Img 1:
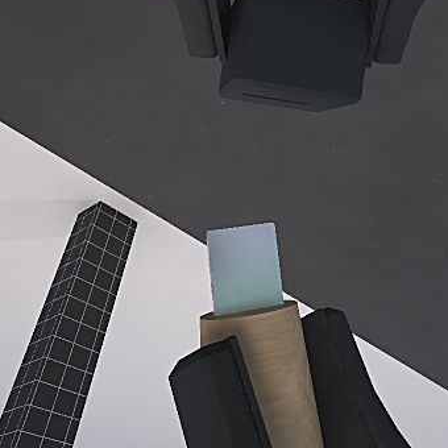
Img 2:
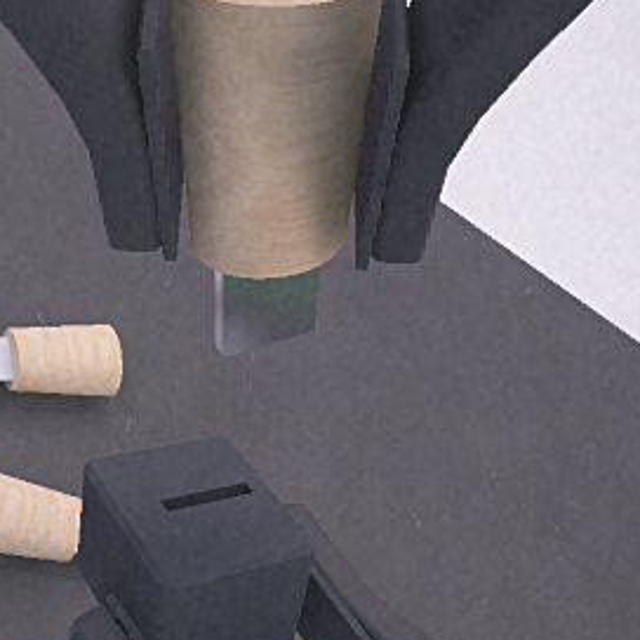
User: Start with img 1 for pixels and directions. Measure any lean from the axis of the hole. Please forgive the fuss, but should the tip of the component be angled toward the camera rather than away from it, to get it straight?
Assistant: Yes

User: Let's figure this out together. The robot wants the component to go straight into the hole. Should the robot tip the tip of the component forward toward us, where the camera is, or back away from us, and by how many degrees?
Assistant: Forward toward us, 6 degrees.

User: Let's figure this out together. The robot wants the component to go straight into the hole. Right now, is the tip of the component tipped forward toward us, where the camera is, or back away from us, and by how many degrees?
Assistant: Back away from us, 6 degrees.

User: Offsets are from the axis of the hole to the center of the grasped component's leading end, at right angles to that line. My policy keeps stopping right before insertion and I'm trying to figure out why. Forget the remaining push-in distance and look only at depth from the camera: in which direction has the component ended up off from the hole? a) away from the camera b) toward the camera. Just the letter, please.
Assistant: b

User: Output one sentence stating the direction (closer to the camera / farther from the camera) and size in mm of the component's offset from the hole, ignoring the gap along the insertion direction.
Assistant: The component is 2 mm closer to the camera.

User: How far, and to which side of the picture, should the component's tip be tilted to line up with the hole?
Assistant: 14° to the right

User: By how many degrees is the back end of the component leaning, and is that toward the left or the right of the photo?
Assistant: 14°, toward the right.

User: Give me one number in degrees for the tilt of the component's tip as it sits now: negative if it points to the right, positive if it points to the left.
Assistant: +14°

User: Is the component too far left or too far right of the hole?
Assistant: left

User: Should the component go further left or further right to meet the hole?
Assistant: right

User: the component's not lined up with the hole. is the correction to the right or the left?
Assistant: to the right
